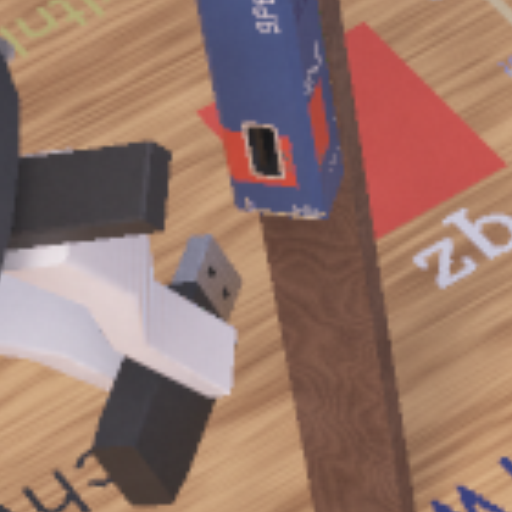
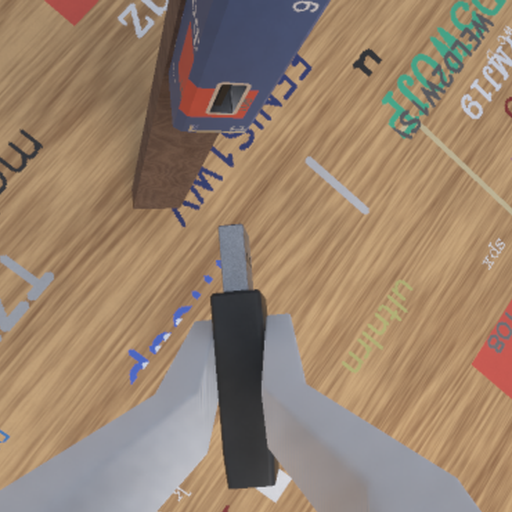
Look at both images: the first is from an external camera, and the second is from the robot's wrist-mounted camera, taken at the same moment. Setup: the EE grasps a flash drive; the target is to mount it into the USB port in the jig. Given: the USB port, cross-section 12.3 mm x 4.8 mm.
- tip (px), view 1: (216, 258)
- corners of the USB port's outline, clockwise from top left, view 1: (245, 124), (272, 128), (281, 176), (254, 173)
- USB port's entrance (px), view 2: (227, 99)
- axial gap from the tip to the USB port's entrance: 25.0 mm
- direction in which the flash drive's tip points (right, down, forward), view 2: [-0.08, -1.00, 0.03]
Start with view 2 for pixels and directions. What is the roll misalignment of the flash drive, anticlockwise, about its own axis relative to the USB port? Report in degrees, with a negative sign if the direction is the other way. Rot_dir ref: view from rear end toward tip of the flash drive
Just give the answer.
20
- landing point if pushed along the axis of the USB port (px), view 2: (222, 98)
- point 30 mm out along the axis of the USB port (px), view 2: (241, 257)
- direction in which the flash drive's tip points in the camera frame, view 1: [0.21, -0.69, 0.69]
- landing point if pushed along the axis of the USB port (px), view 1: (258, 149)
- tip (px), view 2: (234, 231)
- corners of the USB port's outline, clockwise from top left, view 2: (221, 83), (247, 85), (232, 113), (208, 112)
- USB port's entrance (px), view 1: (263, 151)
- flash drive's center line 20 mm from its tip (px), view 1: (181, 350)
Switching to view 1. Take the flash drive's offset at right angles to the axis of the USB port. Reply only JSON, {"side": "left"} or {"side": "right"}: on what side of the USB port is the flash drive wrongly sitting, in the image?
{"side": "left"}
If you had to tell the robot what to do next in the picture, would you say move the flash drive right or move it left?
I'd say move it right.
